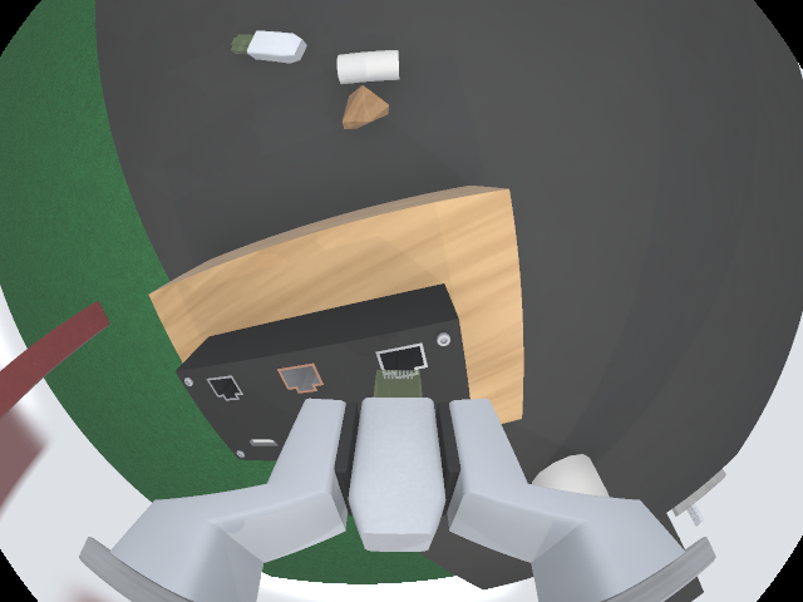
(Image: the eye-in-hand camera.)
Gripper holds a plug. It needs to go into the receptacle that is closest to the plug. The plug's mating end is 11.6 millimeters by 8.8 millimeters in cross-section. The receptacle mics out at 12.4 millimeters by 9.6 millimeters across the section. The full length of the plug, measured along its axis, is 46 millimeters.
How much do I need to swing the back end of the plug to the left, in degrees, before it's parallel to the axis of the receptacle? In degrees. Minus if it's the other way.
0

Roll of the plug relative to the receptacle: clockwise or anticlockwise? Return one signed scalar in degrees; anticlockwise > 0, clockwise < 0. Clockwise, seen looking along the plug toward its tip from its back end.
-14

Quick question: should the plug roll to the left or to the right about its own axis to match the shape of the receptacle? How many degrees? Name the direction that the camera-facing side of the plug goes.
left, 14 degrees

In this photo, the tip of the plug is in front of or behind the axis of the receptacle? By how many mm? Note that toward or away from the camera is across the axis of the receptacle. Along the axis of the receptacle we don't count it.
in front, 0.5 mm
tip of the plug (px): (398, 379)
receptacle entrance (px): (402, 359)
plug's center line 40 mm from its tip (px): (396, 515)
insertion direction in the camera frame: [0.01, -0.40, 0.92]
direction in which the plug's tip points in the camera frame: [0.01, -0.40, 0.92]
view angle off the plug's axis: 39 degrees
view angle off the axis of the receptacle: 35 degrees
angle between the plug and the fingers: 2 degrees
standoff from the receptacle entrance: 10.1 mm
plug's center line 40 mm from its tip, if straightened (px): (396, 515)
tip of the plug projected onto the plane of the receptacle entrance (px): (398, 358)
